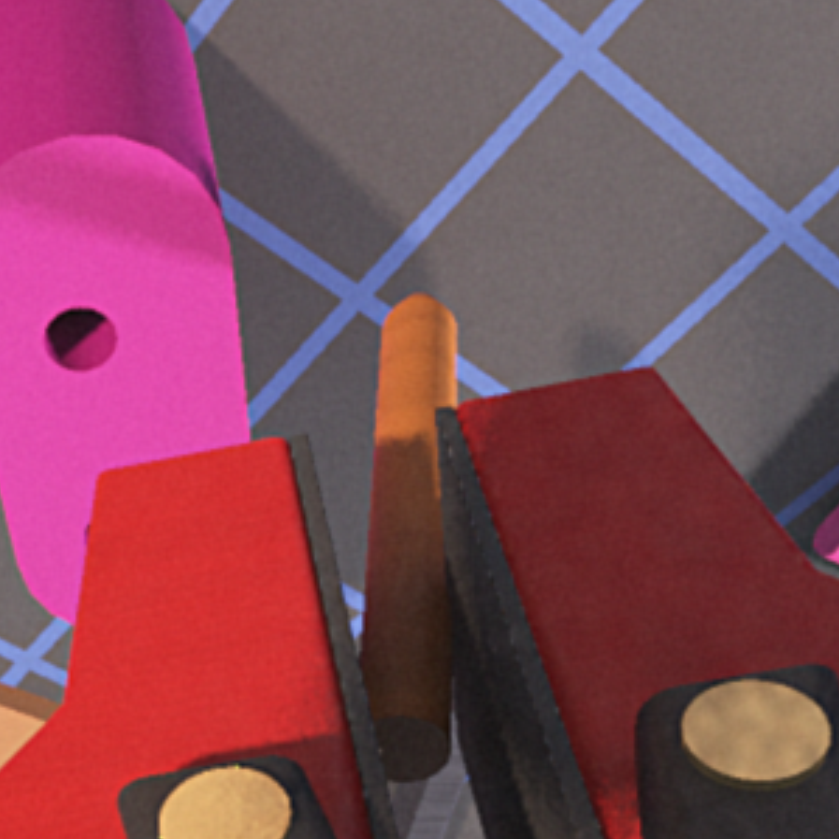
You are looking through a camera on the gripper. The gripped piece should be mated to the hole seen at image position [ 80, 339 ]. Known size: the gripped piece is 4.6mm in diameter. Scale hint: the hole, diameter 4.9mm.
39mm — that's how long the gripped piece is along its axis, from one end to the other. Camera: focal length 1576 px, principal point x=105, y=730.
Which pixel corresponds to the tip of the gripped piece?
x=419, y=307

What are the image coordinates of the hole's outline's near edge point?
x=71, y=307

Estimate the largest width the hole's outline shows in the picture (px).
74 px

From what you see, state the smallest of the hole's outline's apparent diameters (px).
65 px

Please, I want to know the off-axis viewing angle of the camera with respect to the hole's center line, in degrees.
31.0°

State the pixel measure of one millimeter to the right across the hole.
14.9

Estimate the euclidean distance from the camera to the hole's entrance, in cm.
10.8 cm

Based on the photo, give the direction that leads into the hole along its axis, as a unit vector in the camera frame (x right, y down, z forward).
[-0.04, -0.71, 0.71]

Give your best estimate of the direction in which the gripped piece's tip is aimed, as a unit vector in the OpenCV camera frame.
[0.16, -0.71, 0.68]

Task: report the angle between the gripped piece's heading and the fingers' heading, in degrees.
11.4°

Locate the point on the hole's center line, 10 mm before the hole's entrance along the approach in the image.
x=84, y=425

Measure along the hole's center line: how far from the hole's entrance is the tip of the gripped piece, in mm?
2 mm

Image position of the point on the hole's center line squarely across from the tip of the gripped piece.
x=81, y=359

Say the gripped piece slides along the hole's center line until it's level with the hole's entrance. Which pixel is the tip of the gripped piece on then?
x=413, y=287

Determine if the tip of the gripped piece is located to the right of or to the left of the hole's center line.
Right

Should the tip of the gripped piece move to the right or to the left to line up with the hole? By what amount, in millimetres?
Left, 22 mm

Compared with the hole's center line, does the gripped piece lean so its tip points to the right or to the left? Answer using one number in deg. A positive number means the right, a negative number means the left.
11.3
